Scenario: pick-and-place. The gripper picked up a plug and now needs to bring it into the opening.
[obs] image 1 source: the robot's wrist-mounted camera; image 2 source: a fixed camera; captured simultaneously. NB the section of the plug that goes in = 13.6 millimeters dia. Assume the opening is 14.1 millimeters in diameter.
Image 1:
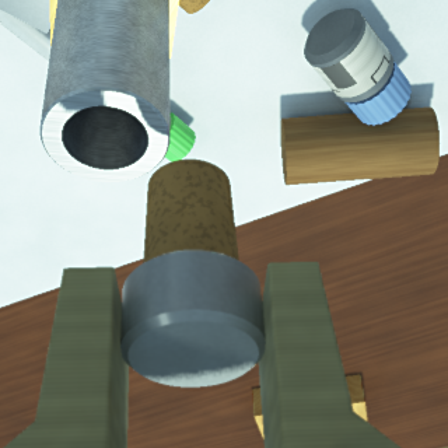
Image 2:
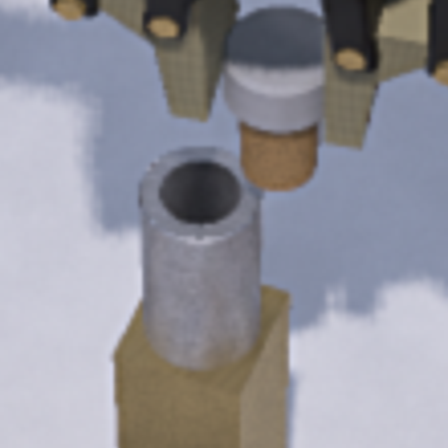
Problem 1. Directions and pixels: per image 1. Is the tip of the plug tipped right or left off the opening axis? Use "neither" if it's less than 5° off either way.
neither
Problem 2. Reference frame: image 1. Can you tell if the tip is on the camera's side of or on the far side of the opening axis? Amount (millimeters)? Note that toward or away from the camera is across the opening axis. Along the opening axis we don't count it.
camera's side, 1.5 mm
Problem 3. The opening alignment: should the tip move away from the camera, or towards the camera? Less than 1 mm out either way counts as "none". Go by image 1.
away
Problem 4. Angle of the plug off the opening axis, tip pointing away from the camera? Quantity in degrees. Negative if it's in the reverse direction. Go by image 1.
0
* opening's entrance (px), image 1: (105, 139)
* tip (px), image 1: (189, 188)
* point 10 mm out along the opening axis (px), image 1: (102, 185)
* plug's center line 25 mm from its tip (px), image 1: (192, 327)
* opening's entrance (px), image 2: (200, 192)
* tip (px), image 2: (278, 161)
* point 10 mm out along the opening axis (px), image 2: (200, 155)
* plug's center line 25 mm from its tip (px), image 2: (280, 64)
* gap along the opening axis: 11.6 mm
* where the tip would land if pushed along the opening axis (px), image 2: (278, 204)
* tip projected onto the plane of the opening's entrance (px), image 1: (187, 135)
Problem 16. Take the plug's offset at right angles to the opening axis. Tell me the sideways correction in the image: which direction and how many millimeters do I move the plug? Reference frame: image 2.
Left, 13.1 mm
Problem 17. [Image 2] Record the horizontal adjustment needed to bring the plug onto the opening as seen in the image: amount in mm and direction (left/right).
13.1 mm left
